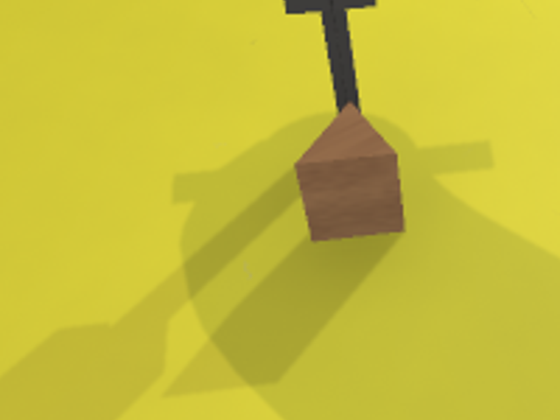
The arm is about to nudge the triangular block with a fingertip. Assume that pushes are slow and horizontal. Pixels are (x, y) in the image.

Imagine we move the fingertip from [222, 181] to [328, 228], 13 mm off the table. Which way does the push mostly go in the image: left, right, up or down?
right

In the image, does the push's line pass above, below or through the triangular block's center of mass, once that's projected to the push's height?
Below it

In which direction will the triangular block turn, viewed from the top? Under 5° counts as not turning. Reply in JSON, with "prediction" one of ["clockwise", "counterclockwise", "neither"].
{"prediction": "counterclockwise"}
